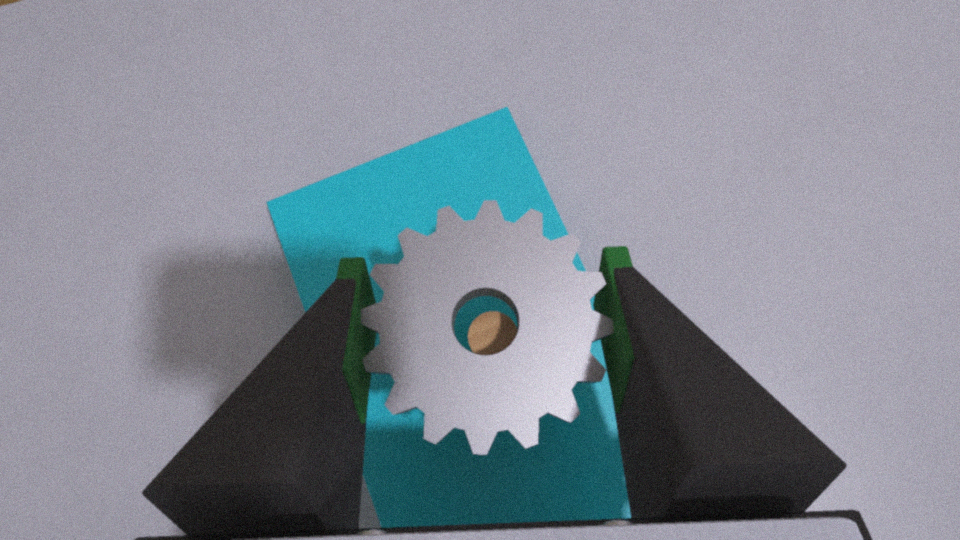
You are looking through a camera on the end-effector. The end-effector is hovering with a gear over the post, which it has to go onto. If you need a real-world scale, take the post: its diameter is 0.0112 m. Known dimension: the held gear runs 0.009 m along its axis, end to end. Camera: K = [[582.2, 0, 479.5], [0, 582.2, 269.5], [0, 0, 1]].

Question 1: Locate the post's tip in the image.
(493, 336)

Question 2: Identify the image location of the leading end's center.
(485, 327)

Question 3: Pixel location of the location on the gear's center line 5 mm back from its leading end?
(485, 324)

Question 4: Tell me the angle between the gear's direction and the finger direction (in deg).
59 degrees

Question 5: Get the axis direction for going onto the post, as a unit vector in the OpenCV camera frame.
[0.02, 0.23, 0.97]

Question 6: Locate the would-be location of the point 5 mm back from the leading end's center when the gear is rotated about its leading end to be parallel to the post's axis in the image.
(485, 324)

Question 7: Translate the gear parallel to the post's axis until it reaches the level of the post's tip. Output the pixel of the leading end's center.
(485, 328)

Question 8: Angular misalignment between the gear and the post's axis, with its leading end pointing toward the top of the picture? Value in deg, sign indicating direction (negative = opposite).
0

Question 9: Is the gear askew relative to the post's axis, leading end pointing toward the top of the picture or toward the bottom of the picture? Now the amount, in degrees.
0 degrees

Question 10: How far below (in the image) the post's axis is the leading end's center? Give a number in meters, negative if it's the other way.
-0.0018

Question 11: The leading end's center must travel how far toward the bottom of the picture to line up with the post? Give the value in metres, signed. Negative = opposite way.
0.0018

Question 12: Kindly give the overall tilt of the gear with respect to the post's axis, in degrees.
0 degrees
